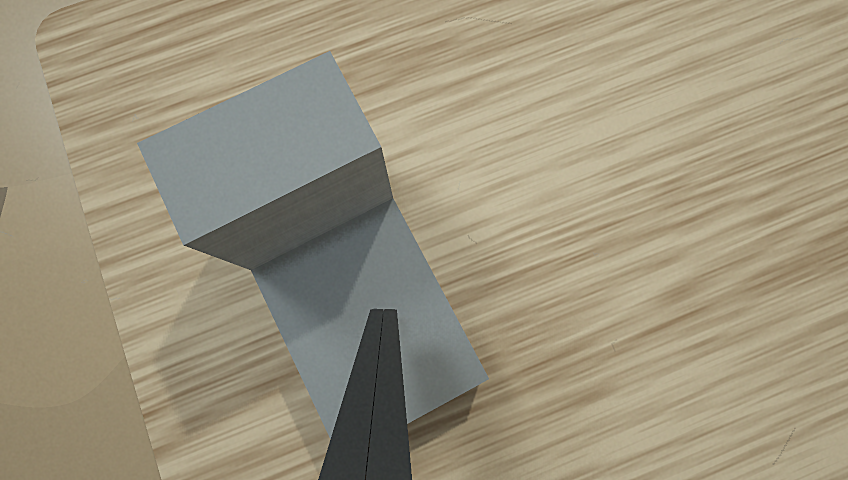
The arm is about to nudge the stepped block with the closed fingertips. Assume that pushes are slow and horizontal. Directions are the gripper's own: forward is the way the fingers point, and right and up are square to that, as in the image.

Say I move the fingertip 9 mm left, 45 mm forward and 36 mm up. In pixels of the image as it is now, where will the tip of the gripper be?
(357, 96)

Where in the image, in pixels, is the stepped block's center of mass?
(326, 243)

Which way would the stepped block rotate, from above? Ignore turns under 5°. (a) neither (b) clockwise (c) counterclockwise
c
